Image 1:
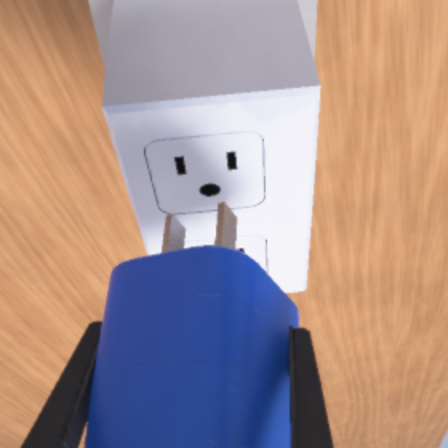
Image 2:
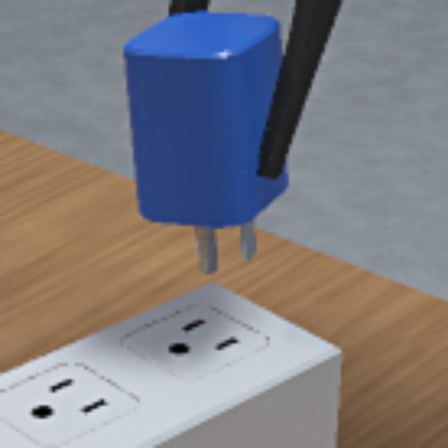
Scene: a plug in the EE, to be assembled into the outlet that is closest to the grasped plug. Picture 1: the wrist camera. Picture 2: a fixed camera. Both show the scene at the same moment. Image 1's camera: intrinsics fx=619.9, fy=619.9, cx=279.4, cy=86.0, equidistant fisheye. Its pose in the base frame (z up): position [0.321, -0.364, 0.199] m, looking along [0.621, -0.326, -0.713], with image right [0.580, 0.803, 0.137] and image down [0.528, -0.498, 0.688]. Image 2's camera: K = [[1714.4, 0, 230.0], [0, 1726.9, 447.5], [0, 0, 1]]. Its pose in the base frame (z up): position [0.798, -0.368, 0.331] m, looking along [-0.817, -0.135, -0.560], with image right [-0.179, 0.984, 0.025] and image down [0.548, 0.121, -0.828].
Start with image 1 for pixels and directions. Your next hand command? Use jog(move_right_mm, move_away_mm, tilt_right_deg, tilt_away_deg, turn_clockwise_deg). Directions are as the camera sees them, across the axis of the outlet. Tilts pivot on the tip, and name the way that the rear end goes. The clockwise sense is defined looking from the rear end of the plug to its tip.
jog(-0.1, 7.4, 8, 0, 23)
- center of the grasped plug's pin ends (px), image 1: (212, 227)
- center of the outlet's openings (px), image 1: (207, 176)
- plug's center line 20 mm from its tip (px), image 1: (206, 307)
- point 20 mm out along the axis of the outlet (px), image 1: (213, 243)
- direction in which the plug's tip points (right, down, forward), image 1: [0.00, -0.69, 0.73]
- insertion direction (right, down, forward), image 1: [-0.14, -0.69, 0.71]
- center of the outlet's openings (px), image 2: (195, 341)
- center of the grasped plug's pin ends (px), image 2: (218, 263)
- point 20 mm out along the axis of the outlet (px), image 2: (196, 272)
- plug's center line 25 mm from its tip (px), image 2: (212, 169)
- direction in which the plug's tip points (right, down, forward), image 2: [0.06, 0.88, 0.47]
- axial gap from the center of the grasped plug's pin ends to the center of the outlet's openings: 20.4 mm
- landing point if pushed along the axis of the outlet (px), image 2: (217, 332)
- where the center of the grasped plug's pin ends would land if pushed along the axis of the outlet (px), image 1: (206, 157)
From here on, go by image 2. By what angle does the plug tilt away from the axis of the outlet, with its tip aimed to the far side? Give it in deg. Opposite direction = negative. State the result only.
-6
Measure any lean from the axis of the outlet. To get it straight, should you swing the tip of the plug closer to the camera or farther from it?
farther
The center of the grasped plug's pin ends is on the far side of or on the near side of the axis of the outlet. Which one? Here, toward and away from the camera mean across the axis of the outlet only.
far side
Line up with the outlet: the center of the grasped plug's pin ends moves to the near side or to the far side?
near side
